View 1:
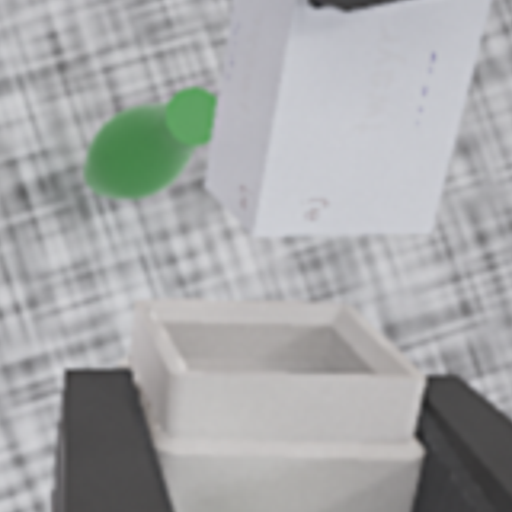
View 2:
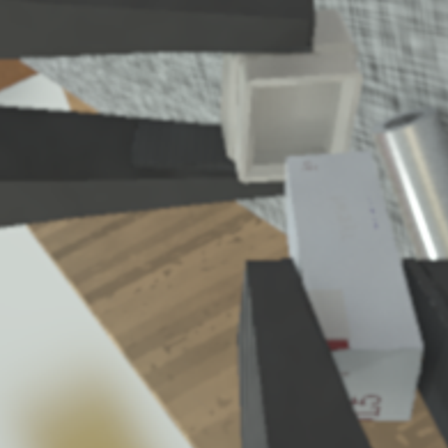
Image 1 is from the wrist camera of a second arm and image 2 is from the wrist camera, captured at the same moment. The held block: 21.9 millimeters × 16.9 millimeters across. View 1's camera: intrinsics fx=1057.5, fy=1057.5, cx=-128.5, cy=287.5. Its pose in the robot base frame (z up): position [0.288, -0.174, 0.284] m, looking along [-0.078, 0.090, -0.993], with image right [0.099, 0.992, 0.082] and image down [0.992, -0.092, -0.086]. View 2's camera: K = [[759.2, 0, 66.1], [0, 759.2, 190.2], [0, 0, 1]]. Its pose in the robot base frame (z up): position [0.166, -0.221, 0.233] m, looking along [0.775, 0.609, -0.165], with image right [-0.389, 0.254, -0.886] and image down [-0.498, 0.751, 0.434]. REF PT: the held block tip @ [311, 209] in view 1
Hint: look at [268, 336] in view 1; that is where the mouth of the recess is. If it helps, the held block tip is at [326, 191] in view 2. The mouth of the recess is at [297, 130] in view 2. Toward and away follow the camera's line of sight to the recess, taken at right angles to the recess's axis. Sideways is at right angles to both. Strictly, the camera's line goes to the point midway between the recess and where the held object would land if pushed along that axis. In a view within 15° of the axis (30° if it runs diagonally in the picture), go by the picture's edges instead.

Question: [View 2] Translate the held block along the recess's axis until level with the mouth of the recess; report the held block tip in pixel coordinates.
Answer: [310, 144]

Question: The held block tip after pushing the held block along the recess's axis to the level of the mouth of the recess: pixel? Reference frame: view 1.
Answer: [293, 326]

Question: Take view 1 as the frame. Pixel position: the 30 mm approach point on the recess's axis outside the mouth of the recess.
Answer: [302, 106]

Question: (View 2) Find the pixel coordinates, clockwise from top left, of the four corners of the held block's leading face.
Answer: [285, 156], [370, 150], [364, 224], [286, 228]

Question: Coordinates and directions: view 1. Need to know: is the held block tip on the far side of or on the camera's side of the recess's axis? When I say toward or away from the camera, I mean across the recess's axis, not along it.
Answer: Far side

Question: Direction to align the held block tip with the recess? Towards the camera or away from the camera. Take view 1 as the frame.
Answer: Towards

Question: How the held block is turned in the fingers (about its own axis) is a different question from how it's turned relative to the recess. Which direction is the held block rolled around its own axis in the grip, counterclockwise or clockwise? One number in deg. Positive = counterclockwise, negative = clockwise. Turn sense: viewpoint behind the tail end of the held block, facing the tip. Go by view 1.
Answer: +10

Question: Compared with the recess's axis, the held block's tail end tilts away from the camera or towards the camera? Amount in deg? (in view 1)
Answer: 5 degrees towards

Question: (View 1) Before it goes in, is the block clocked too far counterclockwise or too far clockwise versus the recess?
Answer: counterclockwise

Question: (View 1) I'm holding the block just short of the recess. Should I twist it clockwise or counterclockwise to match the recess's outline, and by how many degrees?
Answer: Clockwise, 6 degrees.

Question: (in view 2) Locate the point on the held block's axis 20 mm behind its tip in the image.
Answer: [339, 260]

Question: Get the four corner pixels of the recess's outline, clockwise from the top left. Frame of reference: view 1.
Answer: [162, 308], [333, 311], [389, 368], [194, 364]

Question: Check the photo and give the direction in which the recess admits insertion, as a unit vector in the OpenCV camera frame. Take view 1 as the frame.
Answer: [0.00, 0.93, 0.36]

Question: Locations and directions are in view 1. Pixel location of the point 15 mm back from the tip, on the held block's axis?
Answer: [335, 93]

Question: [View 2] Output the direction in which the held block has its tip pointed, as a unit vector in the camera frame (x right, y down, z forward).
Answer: [0.11, -0.69, 0.72]

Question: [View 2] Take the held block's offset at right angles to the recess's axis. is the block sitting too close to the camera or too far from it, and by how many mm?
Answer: too far from the camera, 5.2 mm

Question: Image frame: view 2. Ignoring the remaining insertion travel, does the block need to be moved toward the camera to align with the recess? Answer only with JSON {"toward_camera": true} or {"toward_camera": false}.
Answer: {"toward_camera": true}
